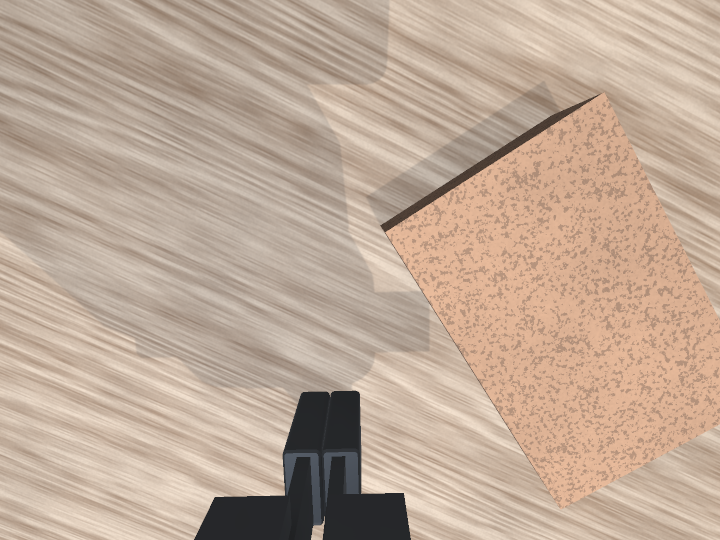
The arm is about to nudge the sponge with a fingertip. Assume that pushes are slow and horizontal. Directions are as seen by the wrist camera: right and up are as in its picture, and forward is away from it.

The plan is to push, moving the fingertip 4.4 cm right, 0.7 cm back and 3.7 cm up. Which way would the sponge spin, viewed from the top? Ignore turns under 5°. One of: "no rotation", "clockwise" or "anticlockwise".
clockwise

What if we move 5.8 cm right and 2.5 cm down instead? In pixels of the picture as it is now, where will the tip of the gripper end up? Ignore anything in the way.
(528, 506)
